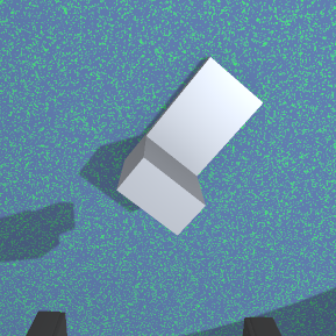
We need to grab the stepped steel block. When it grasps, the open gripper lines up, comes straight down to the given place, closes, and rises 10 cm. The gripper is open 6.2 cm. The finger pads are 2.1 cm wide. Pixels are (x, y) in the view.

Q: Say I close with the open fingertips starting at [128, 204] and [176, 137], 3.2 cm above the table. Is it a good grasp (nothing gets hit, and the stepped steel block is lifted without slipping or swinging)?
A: Yes
